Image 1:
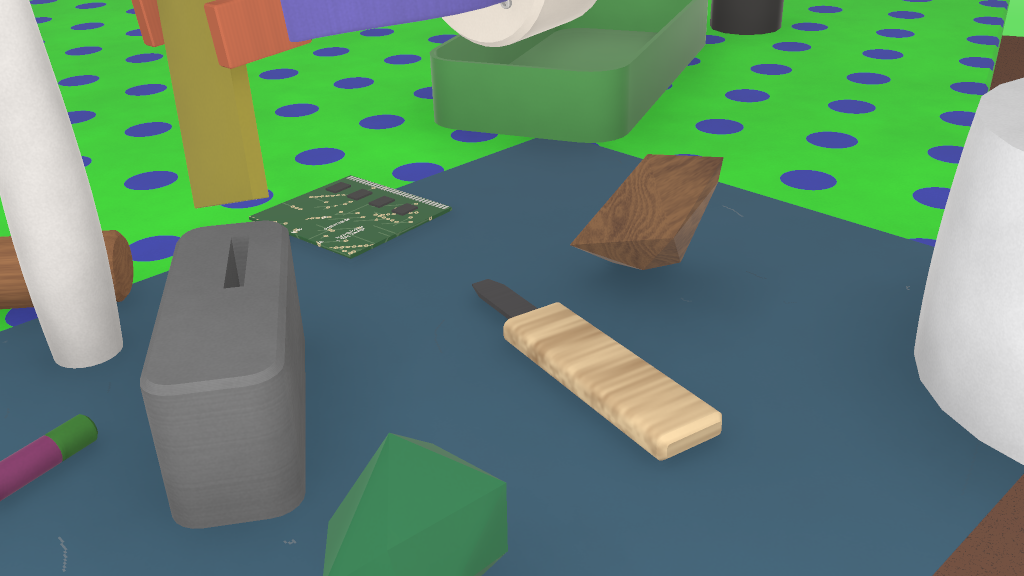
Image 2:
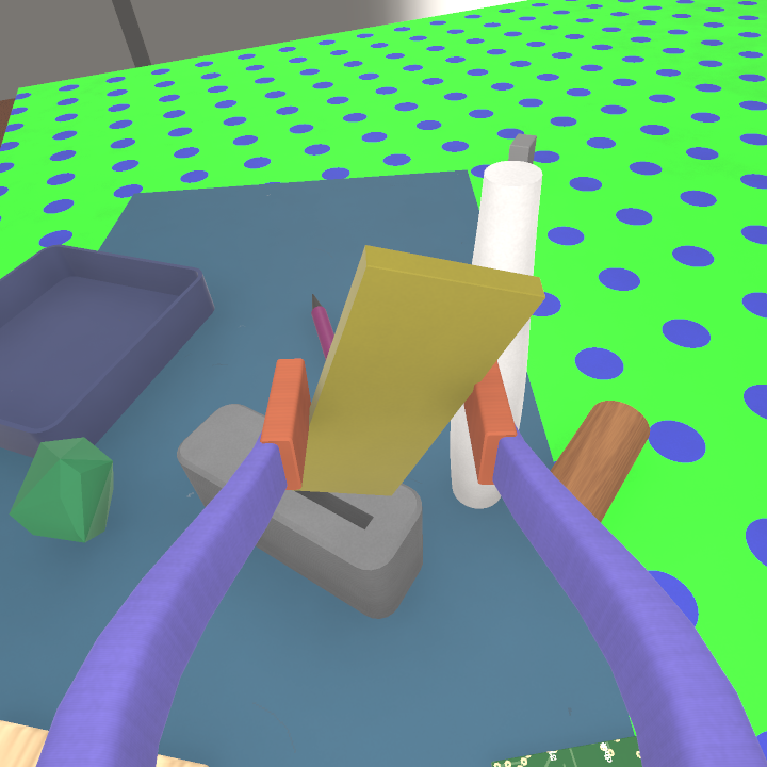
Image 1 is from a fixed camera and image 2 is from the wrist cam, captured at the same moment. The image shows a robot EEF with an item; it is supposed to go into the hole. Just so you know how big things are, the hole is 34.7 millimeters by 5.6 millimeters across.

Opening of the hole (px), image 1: (237, 260)
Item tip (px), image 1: (230, 203)
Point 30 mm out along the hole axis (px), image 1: (220, 164)
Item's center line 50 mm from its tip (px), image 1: (199, 31)
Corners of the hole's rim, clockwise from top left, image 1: (231, 237), (249, 235), (243, 286), (223, 288)
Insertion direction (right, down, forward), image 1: [0.03, 0.88, 0.47]
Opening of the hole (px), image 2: (327, 500)
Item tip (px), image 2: (340, 485)
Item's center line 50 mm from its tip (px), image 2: (384, 406)
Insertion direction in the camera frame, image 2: [0.06, 0.69, 0.72]
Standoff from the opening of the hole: 15.2 mm
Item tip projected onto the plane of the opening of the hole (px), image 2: (345, 510)
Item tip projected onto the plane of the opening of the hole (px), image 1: (238, 249)
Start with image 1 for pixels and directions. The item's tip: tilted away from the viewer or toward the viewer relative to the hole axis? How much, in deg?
Toward, 22 degrees
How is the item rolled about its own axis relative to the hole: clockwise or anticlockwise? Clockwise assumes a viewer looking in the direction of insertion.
Anticlockwise
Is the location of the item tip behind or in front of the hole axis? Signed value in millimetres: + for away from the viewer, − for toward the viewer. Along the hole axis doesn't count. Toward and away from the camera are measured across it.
7.5
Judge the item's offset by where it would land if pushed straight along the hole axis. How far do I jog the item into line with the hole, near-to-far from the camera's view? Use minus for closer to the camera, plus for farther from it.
-7.5 mm
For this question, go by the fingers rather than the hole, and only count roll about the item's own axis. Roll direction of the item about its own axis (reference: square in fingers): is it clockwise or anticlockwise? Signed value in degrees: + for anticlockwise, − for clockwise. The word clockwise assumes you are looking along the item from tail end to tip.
2
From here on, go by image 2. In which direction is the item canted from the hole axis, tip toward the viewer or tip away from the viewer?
Away
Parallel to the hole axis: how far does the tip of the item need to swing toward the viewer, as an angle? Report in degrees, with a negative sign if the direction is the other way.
14
